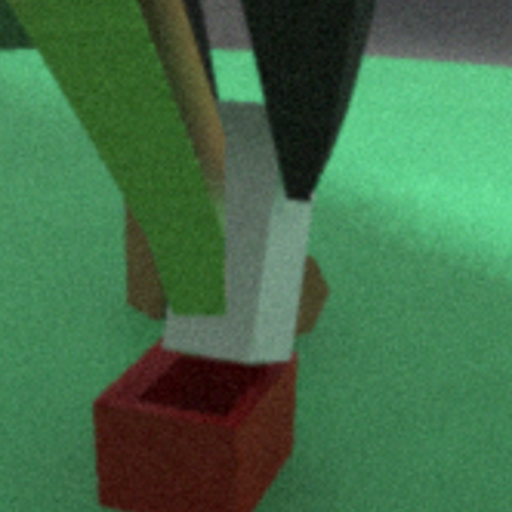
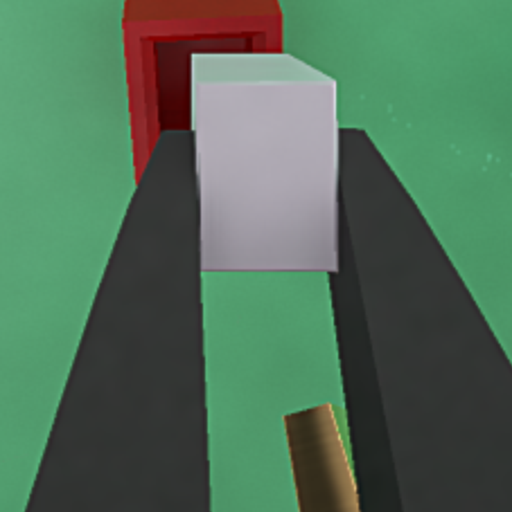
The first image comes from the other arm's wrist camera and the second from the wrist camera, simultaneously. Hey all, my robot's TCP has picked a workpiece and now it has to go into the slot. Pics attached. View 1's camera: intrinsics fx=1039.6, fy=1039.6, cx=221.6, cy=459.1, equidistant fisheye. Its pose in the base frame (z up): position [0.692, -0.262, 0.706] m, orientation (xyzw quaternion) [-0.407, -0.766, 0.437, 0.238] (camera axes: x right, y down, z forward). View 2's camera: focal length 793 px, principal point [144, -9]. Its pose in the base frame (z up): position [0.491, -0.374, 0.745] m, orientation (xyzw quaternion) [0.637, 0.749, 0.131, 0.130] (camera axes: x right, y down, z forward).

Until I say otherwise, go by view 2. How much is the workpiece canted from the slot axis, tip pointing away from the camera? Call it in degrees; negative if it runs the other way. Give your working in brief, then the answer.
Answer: Tip at [239, 118]
30 mm back along its center line: [256, 155]
If it were straight, that would be at [259, 236]
The difference has a component of 71.4 px nearer to the camera
At about 6.51 px/mm, that's 71.4 / 6.51 = 11.0 mm
Its back end leans asin(11.0 / 30) = 22° that way, so its tip points further from the camera
So: +22
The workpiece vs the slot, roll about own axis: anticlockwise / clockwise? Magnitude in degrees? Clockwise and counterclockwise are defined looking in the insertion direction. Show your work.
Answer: Across its tip, its midline runs from [192, 118] to [287, 118]
Matched to the slot, that would run from [192, 120] to [287, 116]
So it's rolled about 2° clockwise
So: clockwise, 2°
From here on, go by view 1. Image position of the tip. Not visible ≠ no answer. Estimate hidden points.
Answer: [228, 355]
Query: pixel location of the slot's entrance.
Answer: [199, 375]
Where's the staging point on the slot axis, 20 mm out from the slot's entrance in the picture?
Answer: [199, 268]
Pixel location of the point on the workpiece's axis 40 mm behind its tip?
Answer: [261, 126]
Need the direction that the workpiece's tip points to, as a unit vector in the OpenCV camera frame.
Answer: [-0.14, 0.97, 0.17]
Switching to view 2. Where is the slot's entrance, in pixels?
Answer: [205, 104]
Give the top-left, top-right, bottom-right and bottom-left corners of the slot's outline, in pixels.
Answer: [152, 47], [253, 42], [255, 157], [160, 161]
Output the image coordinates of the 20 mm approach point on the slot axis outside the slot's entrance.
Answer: [211, 171]
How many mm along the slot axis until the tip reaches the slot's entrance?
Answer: 5.0 mm
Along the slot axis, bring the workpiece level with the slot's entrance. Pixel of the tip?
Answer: [237, 103]
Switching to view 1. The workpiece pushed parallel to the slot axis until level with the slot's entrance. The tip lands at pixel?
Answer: [228, 380]
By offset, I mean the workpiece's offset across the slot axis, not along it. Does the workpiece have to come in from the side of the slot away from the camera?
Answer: No
